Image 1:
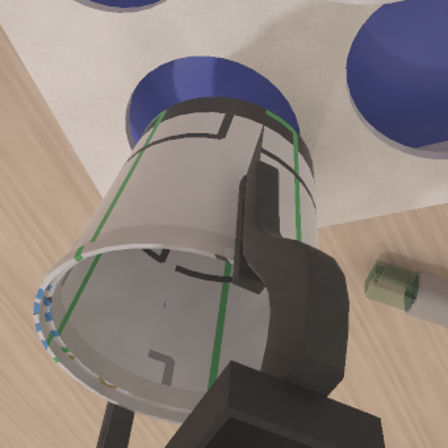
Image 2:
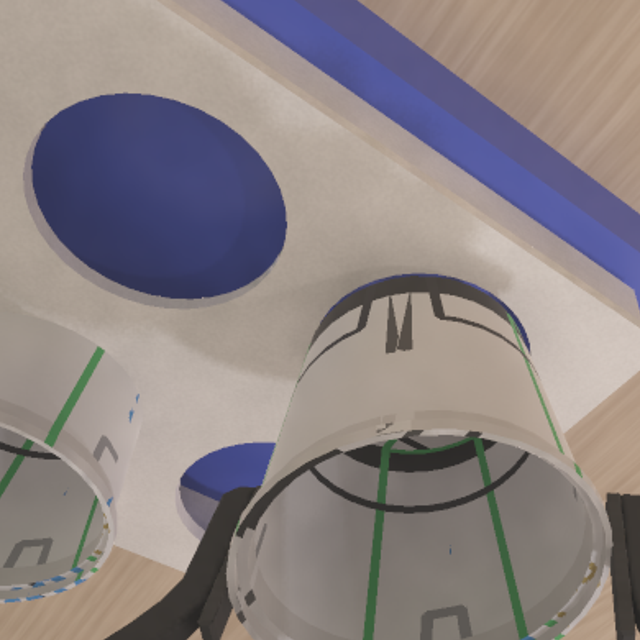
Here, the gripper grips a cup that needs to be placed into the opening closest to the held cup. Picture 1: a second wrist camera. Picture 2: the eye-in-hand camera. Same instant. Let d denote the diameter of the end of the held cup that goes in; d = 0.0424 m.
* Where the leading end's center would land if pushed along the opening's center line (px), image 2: (420, 339)
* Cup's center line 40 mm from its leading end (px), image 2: (424, 532)
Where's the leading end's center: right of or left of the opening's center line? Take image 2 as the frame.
Left
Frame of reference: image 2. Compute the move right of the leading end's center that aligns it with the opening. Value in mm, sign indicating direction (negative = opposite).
0.8
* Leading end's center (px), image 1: (225, 167)
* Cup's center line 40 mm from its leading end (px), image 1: (190, 311)
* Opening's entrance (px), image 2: (422, 361)
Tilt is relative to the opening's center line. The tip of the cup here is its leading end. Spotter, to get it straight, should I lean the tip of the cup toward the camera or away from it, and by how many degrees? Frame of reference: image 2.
Toward the camera, 5°
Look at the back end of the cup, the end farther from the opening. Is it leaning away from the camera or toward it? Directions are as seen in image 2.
Toward it
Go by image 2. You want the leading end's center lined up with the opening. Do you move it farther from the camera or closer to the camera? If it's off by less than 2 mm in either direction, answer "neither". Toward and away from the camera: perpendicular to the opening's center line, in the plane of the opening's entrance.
Farther
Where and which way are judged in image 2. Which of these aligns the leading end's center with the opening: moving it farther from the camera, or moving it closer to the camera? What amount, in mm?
Farther, 5.9 mm
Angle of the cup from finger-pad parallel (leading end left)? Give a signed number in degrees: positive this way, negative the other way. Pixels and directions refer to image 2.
9
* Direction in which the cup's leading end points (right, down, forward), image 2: [-0.13, -0.48, 0.87]
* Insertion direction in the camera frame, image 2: [-0.05, -0.55, 0.83]
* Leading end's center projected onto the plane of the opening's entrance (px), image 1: (232, 147)
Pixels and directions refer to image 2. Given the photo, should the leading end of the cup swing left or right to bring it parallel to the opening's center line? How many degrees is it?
Right, 4°
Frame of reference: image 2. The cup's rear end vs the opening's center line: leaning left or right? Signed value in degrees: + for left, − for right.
-4
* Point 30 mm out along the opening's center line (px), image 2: (414, 476)
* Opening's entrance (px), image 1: (211, 136)
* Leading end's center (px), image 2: (418, 368)
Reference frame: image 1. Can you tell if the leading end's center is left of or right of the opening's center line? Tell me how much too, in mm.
Right, 5.9 mm
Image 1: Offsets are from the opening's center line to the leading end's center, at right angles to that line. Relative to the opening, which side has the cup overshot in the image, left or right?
Right
